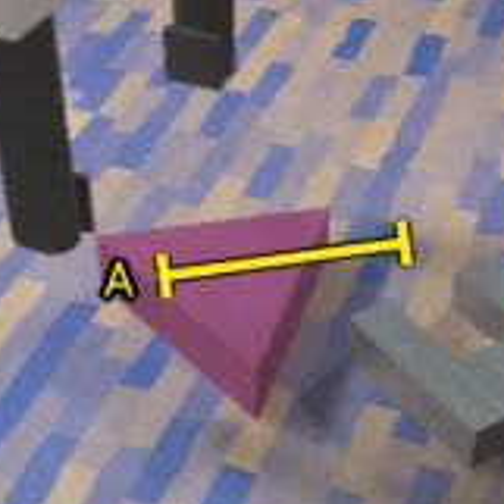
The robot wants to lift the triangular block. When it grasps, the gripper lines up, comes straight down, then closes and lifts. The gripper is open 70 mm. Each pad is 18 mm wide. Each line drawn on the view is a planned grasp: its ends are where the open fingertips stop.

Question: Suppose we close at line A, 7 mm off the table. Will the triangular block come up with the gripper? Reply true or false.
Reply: false
